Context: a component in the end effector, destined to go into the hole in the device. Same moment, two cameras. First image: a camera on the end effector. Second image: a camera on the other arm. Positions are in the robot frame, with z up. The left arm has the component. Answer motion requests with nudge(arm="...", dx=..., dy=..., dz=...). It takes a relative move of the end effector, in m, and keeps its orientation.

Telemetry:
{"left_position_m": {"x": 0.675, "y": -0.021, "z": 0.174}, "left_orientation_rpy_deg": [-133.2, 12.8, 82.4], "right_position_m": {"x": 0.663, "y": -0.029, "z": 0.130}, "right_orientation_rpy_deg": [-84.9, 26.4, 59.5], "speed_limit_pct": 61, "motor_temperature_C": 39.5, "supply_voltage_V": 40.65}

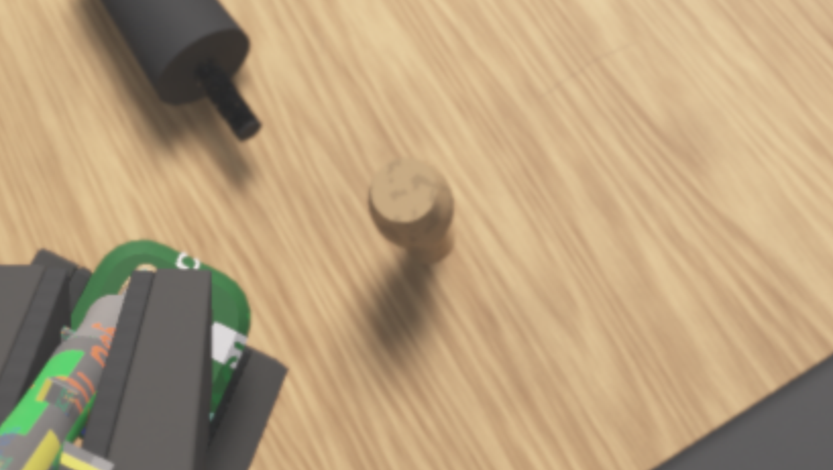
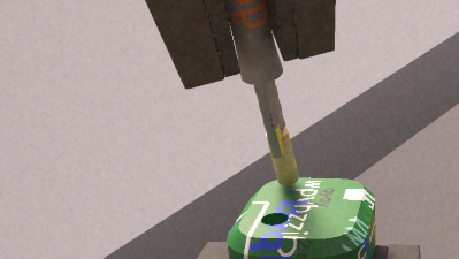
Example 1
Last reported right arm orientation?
[-84.9, 26.4, 59.5]
